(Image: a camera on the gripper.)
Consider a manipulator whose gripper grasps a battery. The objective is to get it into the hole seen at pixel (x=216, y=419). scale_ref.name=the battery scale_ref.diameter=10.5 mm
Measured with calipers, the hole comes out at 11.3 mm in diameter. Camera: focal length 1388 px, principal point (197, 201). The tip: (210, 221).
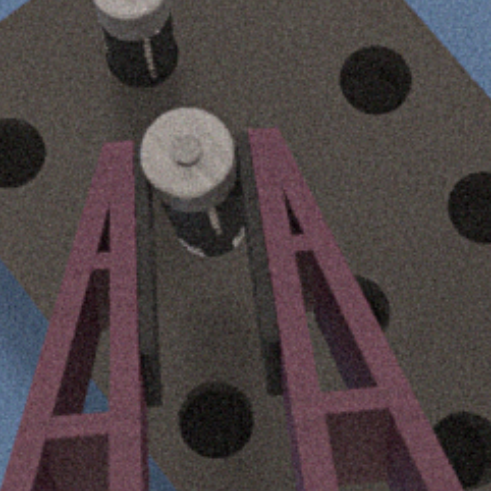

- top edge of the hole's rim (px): (216, 381)
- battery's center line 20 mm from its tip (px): (201, 194)
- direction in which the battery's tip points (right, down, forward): [0.07, 0.19, 0.98]
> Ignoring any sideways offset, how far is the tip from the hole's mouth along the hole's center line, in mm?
Can't tell exactly from nearly end-on: probably 9 to 30 mm. A side view would settle it.
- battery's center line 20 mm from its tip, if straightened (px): (208, 188)
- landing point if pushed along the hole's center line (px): (211, 238)
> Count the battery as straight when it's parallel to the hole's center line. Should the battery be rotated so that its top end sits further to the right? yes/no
yes
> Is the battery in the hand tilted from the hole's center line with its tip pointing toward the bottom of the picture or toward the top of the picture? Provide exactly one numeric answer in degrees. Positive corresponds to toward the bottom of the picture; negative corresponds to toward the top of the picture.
-2
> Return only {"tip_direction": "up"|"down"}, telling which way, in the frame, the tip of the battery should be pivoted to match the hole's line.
{"tip_direction": "down"}
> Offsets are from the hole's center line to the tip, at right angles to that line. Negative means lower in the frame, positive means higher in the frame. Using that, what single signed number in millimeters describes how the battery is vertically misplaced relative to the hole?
+27 mm
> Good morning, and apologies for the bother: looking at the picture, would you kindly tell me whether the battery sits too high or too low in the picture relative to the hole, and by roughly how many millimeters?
Too high, by 27 mm
